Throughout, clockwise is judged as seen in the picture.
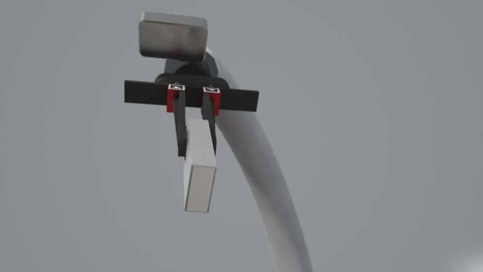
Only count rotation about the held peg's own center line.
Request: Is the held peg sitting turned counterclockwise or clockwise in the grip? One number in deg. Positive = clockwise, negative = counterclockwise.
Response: 4
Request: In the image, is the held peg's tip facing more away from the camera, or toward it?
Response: Toward
